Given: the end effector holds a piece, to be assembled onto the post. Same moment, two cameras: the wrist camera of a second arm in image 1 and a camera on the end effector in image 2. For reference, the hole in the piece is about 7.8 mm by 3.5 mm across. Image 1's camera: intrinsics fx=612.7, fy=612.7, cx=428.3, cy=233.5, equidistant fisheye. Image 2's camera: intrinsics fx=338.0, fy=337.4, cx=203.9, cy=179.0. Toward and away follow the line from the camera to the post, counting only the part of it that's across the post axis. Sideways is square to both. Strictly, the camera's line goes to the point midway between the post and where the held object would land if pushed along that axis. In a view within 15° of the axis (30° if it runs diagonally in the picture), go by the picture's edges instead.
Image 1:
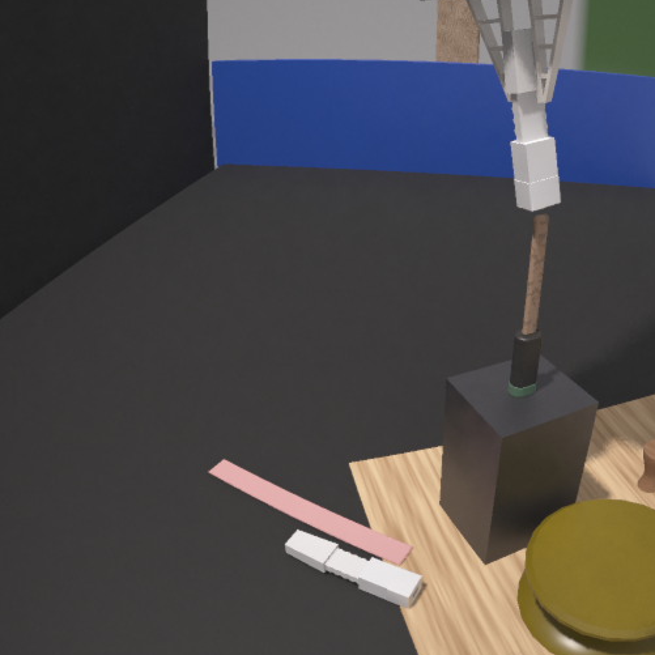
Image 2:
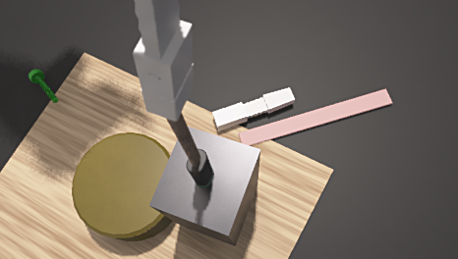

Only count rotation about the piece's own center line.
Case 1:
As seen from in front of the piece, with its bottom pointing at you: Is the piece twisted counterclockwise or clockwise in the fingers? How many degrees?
20.2 degrees counterclockwise
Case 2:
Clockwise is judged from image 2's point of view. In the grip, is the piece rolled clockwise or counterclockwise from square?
Clockwise
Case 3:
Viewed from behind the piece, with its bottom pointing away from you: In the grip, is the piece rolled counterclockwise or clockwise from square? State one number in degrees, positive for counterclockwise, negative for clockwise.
-20.2
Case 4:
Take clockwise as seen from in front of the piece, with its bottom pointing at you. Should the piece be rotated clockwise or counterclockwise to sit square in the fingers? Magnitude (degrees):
20.2 degrees clockwise
